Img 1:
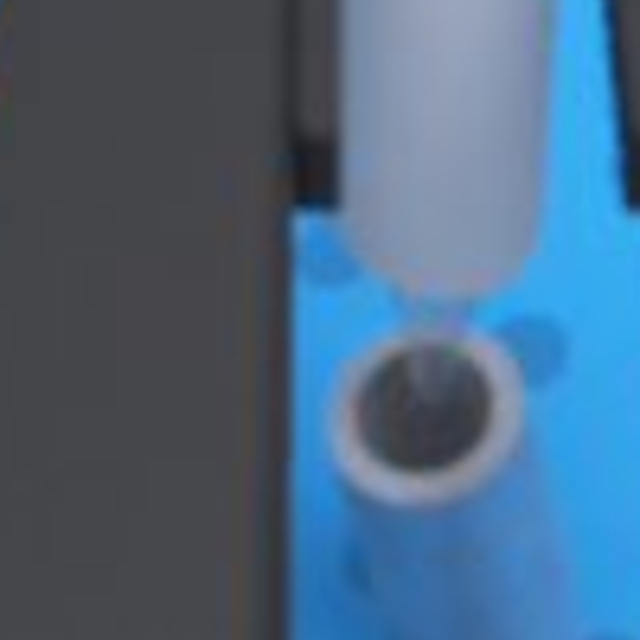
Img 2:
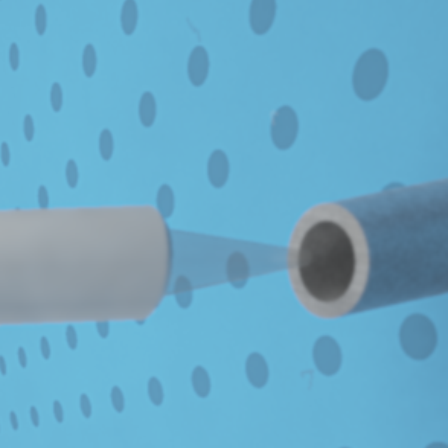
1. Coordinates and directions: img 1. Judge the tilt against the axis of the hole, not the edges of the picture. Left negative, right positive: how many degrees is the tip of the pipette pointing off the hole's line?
-10°
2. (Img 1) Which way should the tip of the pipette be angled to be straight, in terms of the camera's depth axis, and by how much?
Toward the camera, 5°
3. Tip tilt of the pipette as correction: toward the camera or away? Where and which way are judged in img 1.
As correction, the tip should be tilted 5° toward the camera.
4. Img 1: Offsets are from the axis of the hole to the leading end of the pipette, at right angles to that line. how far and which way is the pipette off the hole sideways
0.7 mm right
